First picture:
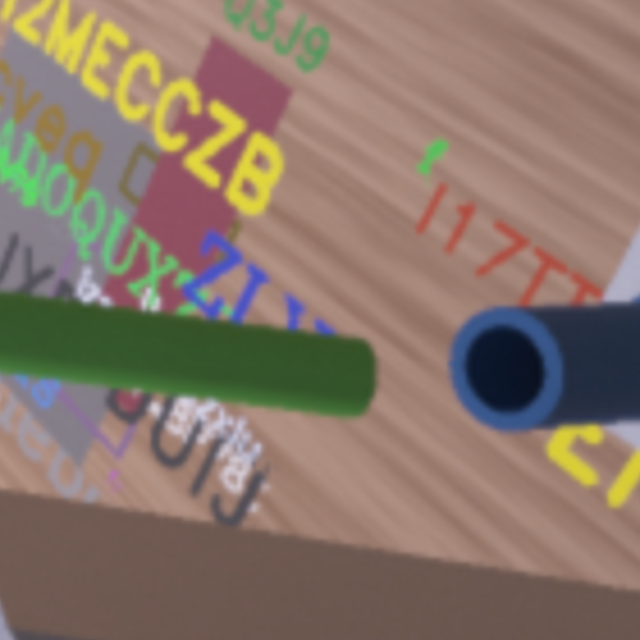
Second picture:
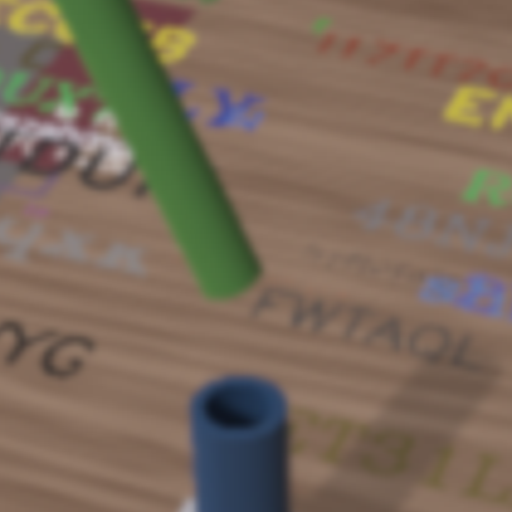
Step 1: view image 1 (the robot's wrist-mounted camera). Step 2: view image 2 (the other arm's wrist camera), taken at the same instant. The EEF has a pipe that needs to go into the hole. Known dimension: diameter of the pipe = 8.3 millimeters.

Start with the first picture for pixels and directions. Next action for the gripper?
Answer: Swing the pipe's rear end 10.5 degrees down in the image and 18.8 degrees closer to the camera, pivoting on its tip. Then push it straight in.
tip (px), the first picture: [355, 378]
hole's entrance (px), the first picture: [503, 369]
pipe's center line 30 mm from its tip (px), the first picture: [65, 340]
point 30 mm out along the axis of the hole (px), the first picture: [290, 382]
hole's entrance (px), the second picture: [238, 406]
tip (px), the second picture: [232, 279]
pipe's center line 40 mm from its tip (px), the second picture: [96, 8]
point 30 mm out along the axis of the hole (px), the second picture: [229, 223]
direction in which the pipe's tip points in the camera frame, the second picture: [0.33, 0.74, 0.59]
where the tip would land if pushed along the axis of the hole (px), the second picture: [238, 406]
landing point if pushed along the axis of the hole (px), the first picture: [504, 369]
